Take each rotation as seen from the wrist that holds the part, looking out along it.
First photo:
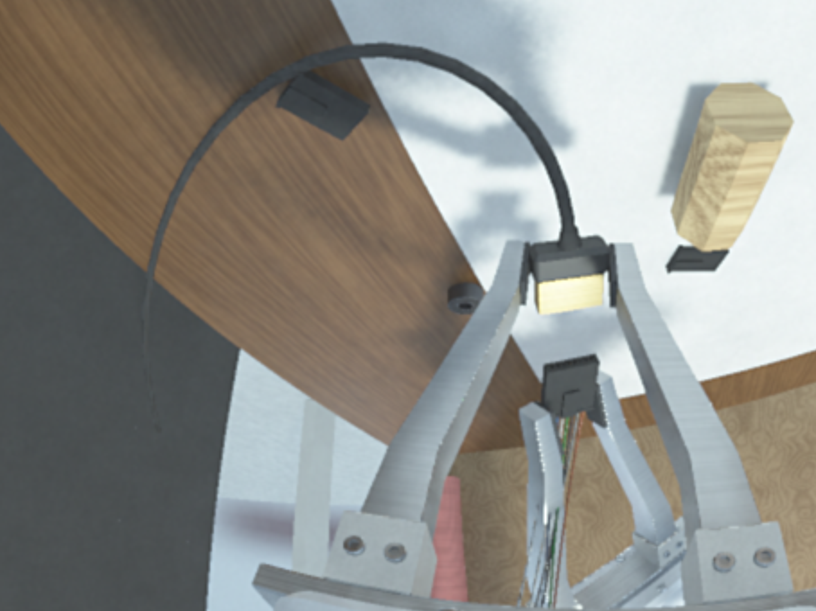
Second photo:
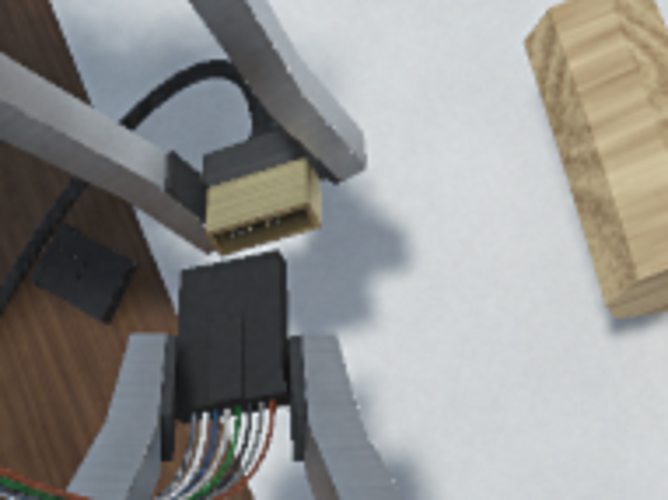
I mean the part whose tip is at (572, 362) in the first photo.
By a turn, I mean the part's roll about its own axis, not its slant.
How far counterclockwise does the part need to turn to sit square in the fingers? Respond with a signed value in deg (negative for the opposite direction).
-20.8

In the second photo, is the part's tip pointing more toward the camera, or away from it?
Away
